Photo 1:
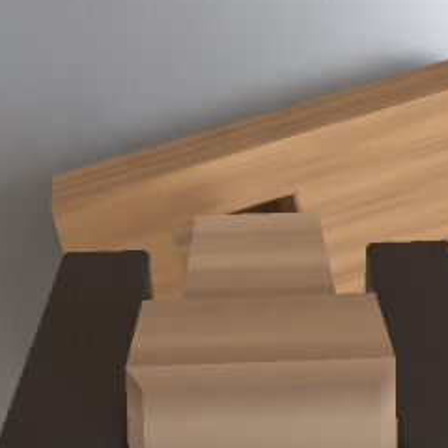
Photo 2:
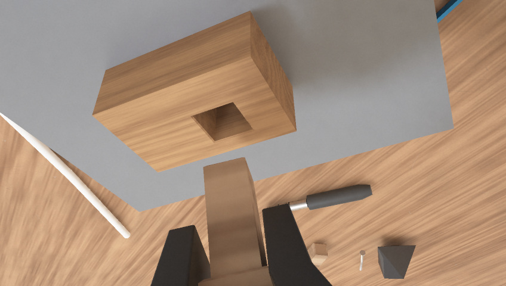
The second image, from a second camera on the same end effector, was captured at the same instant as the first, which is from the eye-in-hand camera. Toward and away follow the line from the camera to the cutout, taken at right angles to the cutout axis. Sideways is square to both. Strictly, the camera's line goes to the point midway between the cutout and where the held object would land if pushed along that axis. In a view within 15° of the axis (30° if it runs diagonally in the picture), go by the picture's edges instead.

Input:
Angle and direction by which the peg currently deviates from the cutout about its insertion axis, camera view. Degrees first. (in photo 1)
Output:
14° clockwise
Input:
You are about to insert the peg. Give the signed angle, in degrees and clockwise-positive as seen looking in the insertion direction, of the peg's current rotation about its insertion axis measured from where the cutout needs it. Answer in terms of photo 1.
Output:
+14°
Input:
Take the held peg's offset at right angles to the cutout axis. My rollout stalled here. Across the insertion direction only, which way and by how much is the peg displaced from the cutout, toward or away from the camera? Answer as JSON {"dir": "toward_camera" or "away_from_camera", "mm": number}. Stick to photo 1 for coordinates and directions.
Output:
{"dir": "toward_camera", "mm": 4}
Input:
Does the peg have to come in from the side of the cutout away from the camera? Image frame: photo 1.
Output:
No
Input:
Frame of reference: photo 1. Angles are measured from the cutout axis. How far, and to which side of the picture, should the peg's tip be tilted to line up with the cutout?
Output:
8° to the left
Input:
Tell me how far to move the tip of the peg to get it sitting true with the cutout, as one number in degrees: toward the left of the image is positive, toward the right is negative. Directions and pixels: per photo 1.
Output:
8°
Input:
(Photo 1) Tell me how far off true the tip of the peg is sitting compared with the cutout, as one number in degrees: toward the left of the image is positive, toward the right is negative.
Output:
-8°
